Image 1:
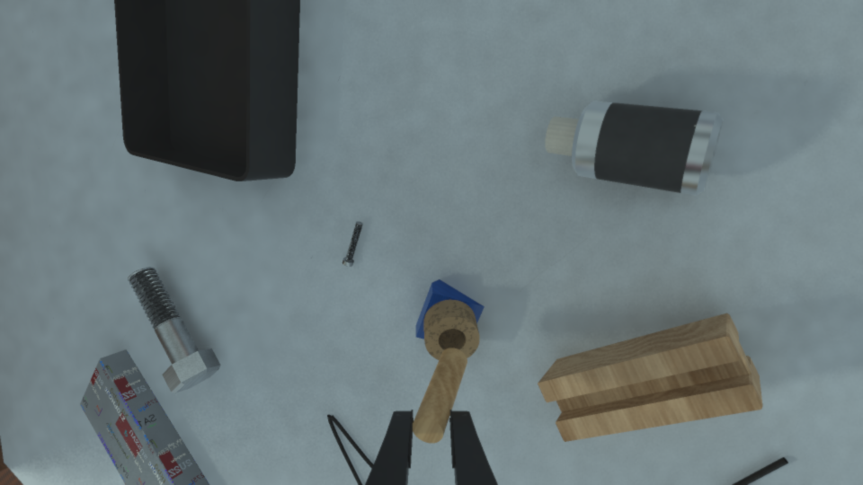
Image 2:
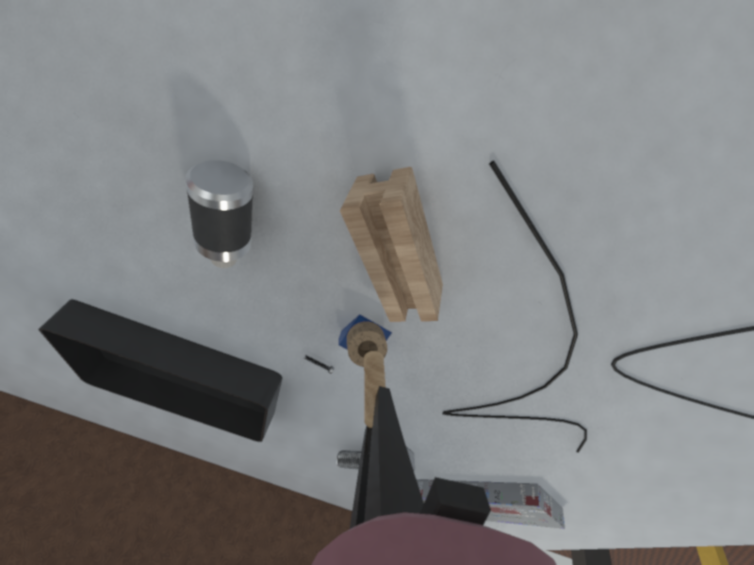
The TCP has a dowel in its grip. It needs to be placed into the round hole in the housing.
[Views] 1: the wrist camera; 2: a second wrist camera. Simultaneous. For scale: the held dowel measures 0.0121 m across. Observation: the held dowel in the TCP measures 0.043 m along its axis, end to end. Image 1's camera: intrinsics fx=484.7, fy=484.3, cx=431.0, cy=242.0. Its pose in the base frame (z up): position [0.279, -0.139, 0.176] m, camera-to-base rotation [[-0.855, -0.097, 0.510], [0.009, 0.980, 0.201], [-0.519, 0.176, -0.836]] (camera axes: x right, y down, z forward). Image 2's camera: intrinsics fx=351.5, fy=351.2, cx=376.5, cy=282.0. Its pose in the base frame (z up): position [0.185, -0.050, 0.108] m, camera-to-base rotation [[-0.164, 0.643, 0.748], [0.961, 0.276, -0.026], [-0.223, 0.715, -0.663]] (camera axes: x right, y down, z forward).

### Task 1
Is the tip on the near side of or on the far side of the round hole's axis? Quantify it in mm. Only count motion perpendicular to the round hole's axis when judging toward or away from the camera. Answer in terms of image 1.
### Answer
Far side, 2.9 mm

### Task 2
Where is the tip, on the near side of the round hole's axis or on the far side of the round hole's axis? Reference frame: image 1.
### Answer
Far side

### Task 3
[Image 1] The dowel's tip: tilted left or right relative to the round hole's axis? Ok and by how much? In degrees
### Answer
Right, 17.8°

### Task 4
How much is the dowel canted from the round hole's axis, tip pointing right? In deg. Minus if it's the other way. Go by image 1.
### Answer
17.8
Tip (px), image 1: [454, 359]
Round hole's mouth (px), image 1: [452, 340]
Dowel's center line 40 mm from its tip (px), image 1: [429, 424]
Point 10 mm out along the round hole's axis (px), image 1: [454, 353]
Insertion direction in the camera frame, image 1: [-0.04, -0.41, 0.91]
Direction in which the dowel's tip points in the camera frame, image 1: [0.27, -0.40, 0.88]
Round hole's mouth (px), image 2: [367, 349]
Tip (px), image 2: [373, 358]
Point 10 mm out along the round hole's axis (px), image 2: [369, 357]
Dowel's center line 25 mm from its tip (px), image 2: [375, 391]
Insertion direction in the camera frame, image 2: [-0.12, -0.29, 0.95]
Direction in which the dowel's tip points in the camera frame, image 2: [-0.04, -0.57, 0.82]
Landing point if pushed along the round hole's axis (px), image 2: [372, 350]
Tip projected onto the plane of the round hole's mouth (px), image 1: [452, 345]
